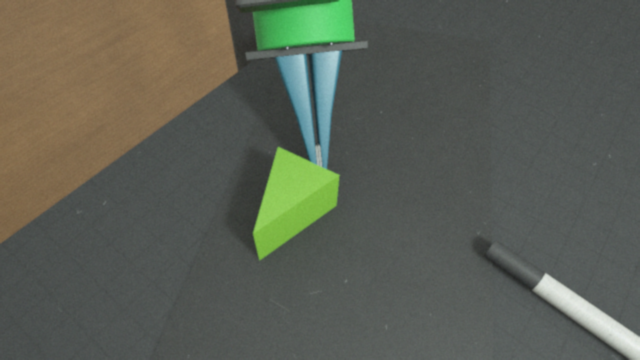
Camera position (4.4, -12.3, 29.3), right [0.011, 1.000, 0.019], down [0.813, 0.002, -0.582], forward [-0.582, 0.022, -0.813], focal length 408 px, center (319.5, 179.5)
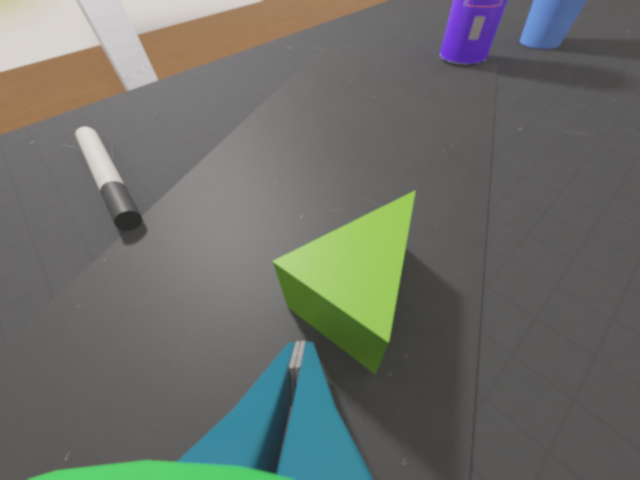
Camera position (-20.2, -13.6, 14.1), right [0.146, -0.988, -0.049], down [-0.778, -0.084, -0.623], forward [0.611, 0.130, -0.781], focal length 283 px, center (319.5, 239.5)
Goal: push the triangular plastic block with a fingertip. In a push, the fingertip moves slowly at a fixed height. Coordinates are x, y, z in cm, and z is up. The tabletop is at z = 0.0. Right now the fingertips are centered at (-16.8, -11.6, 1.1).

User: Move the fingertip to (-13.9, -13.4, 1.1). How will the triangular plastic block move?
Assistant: It slides along with almost no turn.
